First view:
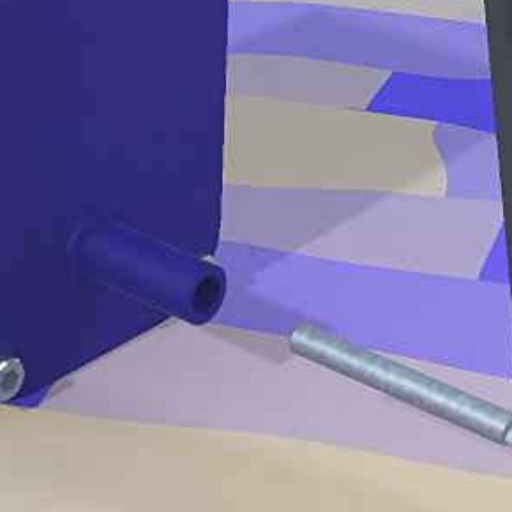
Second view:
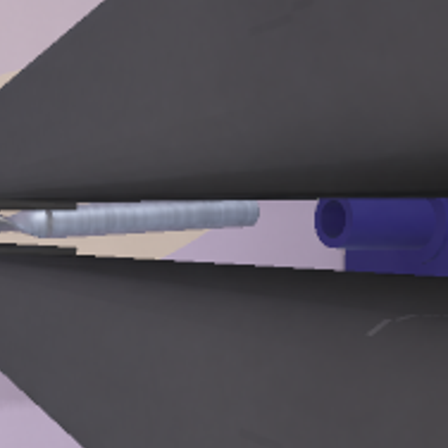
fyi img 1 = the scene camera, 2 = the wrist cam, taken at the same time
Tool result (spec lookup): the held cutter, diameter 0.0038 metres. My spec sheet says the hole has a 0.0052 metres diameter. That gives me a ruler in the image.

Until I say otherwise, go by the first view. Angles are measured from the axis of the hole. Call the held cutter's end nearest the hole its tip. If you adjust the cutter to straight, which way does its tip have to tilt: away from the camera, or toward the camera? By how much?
Away from the camera, 5 degrees

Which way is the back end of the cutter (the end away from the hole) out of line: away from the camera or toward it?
Away from the camera

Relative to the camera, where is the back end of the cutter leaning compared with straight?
Away from the camera

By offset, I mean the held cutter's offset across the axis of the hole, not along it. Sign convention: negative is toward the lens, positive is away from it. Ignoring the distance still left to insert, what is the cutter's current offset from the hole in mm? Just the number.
-1
